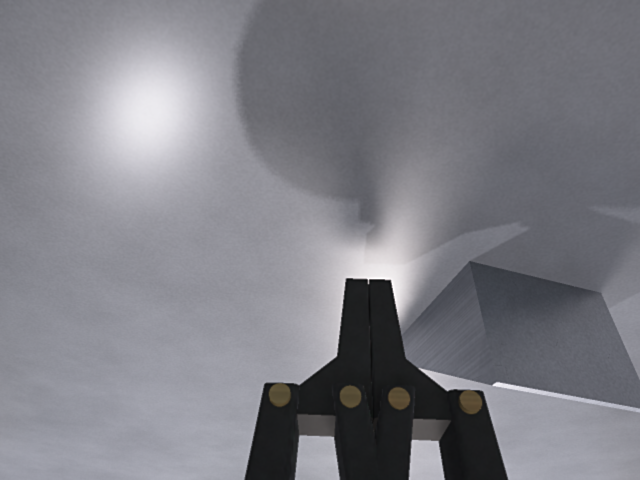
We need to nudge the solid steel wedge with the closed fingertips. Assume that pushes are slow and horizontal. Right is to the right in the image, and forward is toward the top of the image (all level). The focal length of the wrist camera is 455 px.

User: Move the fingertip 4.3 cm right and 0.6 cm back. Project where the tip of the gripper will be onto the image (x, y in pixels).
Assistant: [516, 310]

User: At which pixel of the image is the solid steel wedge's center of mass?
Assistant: [504, 348]

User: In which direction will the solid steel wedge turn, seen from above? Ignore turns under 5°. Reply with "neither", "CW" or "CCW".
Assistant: CW

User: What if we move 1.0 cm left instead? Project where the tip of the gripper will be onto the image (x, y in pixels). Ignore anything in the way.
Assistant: [329, 291]
